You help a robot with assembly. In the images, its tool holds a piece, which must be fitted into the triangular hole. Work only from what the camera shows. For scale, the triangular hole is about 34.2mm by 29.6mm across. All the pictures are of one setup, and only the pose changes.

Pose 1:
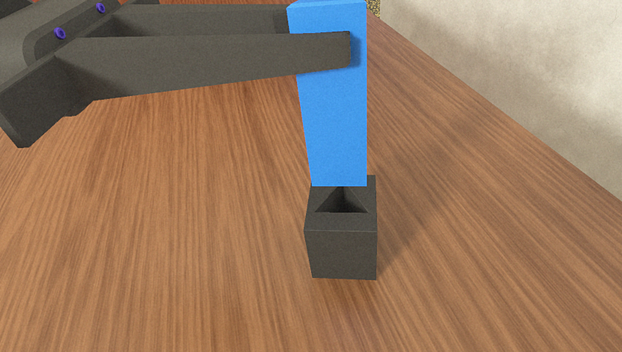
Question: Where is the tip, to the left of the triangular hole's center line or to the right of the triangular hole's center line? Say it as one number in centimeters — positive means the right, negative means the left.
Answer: 0.00
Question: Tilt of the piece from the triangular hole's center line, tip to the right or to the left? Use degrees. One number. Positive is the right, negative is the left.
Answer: 0
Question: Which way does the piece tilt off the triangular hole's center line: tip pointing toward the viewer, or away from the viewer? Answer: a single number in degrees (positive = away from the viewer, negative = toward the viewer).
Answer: 0
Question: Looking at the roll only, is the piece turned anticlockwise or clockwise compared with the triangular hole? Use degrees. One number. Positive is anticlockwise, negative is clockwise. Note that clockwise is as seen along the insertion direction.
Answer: 0
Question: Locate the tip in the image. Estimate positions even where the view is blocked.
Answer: [340, 177]
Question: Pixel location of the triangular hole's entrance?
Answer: [341, 200]
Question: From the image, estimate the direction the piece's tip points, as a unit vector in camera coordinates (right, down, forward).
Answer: [0.11, 0.74, 0.67]
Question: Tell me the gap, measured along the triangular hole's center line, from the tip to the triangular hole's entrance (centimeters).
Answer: 2.08

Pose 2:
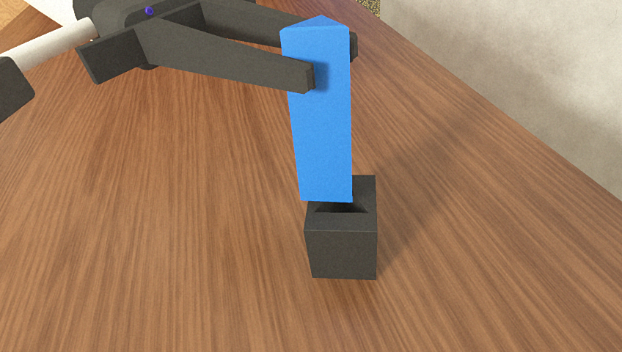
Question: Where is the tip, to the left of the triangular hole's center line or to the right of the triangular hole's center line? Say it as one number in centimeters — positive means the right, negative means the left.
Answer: -0.83
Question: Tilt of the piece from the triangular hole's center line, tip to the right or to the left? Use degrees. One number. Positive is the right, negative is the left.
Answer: -2
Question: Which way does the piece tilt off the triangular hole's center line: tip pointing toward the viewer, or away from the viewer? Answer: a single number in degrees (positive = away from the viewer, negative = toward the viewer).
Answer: -7
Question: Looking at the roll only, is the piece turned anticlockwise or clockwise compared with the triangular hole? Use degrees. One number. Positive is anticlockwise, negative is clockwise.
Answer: -2
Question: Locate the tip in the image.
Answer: [328, 193]
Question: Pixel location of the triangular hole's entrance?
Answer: [341, 200]
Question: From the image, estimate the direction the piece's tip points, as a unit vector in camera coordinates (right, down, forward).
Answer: [0.08, 0.81, 0.57]
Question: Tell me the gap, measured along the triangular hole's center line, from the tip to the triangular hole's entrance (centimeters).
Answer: 0.63

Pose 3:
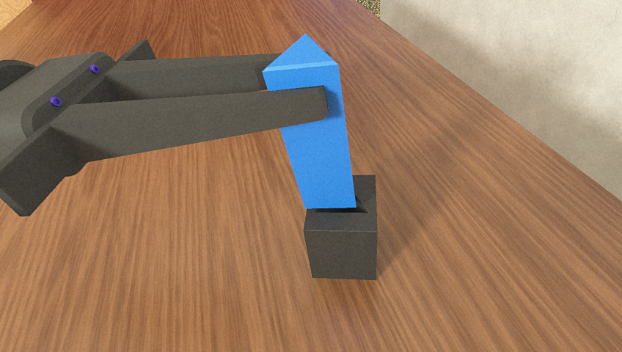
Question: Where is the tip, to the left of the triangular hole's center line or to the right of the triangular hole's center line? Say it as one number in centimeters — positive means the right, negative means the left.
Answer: -0.65
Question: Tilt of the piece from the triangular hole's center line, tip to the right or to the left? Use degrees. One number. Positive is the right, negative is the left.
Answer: 4
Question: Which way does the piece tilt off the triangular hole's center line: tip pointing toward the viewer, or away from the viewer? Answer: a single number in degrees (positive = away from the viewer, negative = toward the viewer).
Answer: 7
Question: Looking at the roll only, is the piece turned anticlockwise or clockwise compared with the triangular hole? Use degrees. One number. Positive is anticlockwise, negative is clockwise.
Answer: 0
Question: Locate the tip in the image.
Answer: [331, 197]
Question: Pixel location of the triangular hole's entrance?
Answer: [341, 200]
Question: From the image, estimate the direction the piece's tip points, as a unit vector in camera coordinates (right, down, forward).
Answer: [0.17, 0.64, 0.75]
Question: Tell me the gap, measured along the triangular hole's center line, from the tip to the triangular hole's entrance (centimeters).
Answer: 0.35
